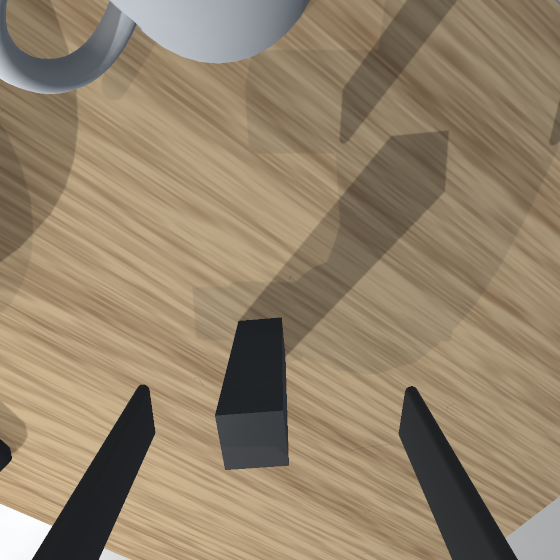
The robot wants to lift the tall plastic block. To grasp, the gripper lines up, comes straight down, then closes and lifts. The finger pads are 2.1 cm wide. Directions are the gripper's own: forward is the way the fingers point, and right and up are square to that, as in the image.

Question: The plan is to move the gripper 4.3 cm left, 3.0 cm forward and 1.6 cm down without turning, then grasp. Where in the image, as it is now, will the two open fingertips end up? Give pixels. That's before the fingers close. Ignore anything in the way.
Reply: (80, 392) and (274, 393)

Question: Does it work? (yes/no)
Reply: no

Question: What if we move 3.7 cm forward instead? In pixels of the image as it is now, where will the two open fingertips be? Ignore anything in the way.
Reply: (181, 353) and (373, 354)

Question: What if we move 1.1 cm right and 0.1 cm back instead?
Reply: (185, 413) and (435, 414)
